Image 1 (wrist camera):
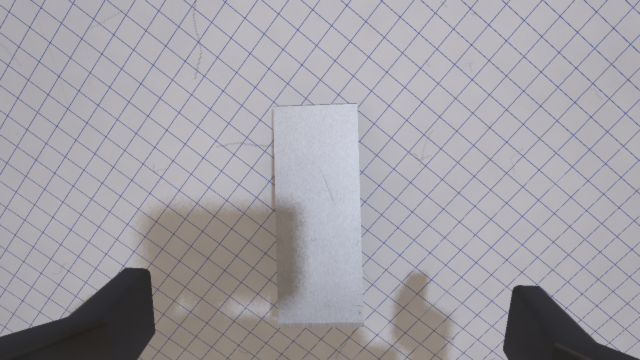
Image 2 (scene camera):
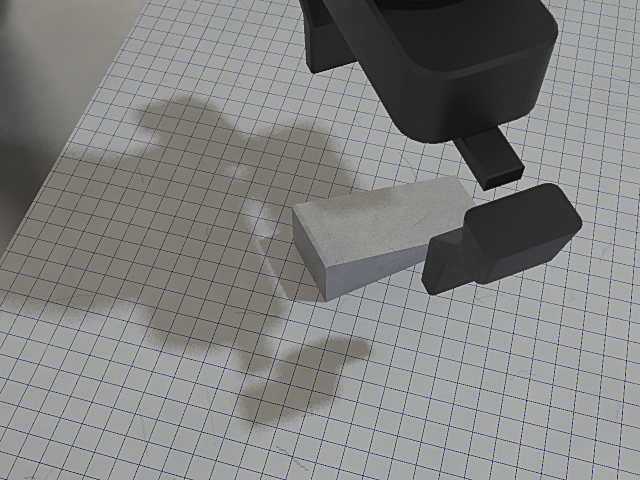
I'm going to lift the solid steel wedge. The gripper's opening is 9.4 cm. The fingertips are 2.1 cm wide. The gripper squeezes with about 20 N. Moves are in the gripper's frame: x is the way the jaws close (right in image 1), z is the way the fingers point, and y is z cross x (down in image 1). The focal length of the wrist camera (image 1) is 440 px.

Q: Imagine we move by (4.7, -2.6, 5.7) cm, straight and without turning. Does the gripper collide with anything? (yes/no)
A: yes

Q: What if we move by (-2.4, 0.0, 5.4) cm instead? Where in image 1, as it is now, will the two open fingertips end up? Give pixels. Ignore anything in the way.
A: (147, 225) and (390, 235)

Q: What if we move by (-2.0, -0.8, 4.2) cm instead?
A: (142, 217) and (407, 228)
